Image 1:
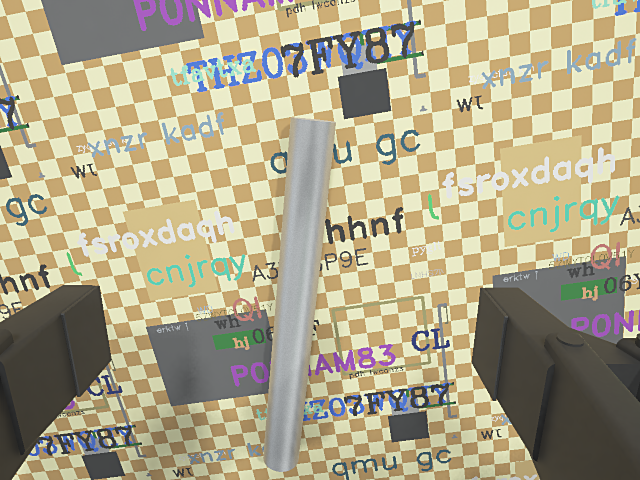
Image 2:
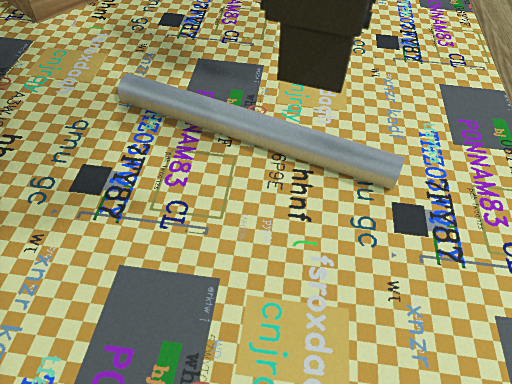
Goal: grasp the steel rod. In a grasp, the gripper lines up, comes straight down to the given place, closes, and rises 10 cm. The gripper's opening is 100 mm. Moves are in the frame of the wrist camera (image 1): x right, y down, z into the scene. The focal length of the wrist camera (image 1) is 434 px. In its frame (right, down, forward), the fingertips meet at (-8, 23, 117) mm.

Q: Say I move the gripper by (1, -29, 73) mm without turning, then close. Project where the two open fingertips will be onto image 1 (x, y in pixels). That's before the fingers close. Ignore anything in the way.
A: (189, 225) and (417, 226)

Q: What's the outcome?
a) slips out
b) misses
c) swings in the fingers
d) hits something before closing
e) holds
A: a
